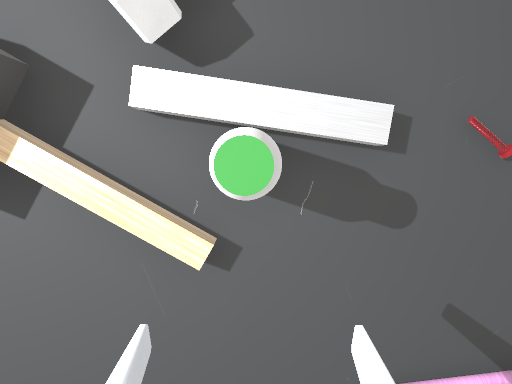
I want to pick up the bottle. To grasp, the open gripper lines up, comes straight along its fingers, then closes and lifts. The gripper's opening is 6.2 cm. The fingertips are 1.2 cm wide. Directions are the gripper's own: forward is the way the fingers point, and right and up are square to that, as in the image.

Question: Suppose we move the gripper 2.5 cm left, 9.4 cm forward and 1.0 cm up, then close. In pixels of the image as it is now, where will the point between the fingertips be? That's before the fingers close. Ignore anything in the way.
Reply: (205, 181)

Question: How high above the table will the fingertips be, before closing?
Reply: 9.1 cm

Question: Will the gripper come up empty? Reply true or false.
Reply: true
